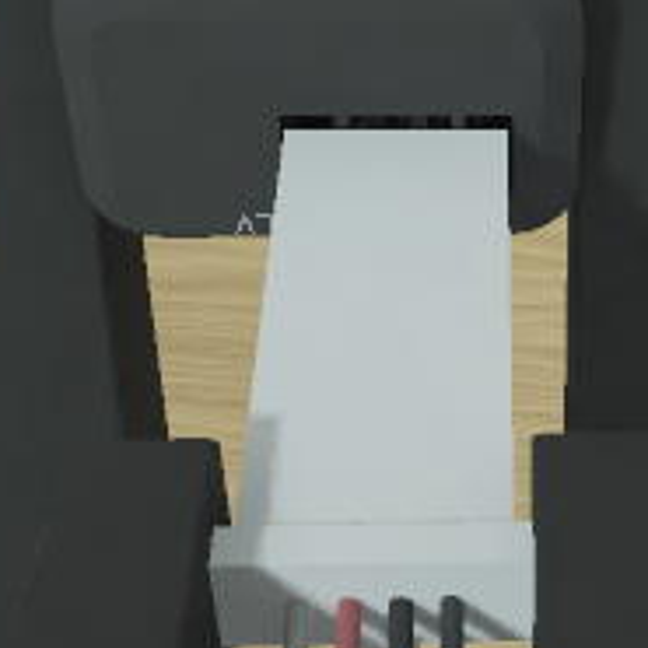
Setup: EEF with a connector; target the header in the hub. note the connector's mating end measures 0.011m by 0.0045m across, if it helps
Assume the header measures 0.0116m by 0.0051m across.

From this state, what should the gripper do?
It's lined up and straight, so push it straight in.
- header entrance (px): (398, 156)
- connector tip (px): (398, 161)
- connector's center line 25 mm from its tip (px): (378, 540)
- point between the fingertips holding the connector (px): (380, 505)
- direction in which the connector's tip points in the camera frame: [-0.06, -0.66, 0.75]
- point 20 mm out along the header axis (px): (383, 443)
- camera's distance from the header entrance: 9.8 cm
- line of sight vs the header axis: 38°
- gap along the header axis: 0.4 mm
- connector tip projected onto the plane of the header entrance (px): (398, 156)
